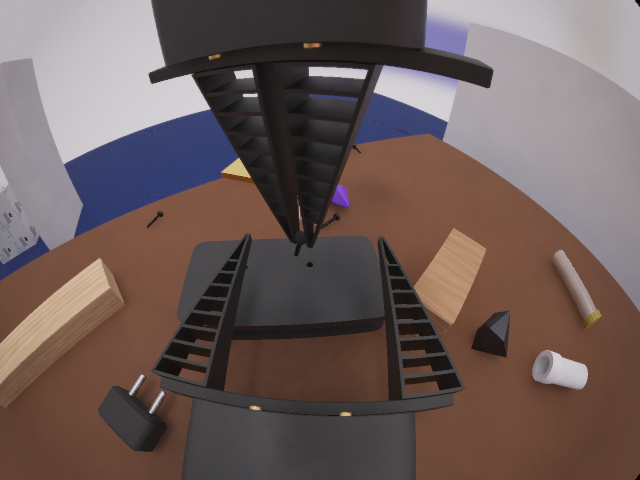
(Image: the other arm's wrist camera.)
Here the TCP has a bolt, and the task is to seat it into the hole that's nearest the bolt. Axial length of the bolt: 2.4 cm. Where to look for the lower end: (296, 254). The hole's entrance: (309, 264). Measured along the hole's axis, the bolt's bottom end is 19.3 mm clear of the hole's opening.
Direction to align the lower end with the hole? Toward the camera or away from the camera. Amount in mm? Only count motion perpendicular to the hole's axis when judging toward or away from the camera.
8 mm away

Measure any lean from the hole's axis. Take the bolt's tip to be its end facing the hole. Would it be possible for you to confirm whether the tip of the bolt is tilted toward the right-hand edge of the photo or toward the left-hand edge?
It is tilted toward the left-hand edge.

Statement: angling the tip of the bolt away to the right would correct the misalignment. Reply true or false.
true

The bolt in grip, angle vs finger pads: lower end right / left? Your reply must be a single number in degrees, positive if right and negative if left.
-17.6

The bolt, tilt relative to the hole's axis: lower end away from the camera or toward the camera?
Away

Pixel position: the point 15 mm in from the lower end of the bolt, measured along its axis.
(299, 244)

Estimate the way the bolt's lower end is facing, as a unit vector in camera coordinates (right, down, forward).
[-0.17, 0.44, 0.88]

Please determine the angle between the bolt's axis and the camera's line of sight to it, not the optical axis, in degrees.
24.0

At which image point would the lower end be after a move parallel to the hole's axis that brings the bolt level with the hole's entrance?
(296, 273)
